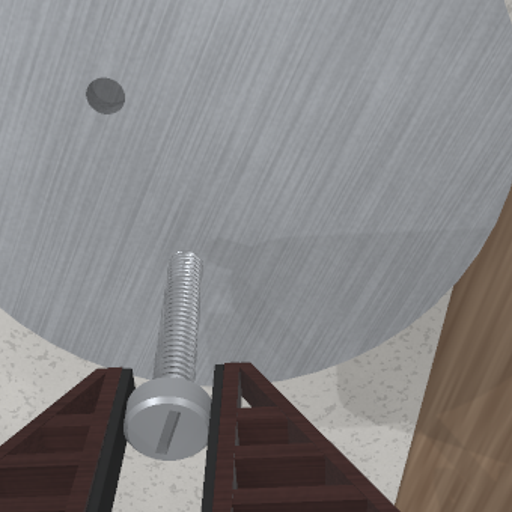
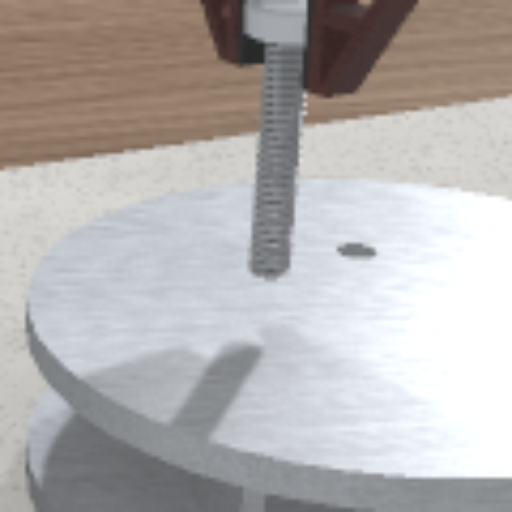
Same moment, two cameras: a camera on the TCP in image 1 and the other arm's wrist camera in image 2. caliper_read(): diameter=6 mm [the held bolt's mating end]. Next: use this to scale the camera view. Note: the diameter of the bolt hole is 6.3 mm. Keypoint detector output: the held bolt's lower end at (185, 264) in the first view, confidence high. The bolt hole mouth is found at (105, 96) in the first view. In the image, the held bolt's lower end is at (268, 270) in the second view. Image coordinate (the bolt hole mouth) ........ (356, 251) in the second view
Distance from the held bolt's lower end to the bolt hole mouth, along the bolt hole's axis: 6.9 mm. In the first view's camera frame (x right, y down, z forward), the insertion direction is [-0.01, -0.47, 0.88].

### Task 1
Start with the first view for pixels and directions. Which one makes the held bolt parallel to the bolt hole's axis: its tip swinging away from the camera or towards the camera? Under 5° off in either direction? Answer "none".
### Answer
none

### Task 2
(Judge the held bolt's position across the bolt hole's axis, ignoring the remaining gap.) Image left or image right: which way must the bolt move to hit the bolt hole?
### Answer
Image left

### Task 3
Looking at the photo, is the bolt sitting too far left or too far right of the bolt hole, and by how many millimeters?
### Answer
Too far right, 20 mm

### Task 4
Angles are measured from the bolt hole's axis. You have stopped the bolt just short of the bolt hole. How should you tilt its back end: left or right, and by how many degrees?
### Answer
Left, 2.0°

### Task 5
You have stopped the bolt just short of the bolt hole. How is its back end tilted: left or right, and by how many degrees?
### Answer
Right, 2.0°

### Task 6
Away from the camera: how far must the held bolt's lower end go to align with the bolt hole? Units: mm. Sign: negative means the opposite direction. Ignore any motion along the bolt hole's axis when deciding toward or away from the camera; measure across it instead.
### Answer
-22
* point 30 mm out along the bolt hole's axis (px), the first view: (62, 180)
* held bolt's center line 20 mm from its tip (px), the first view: (177, 341)
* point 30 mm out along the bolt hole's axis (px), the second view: (378, 58)
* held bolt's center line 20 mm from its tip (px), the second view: (280, 133)
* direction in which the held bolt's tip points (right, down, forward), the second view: [-0.02, 0.84, 0.55]
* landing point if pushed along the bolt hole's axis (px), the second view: (264, 315)
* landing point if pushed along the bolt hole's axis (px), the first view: (189, 242)
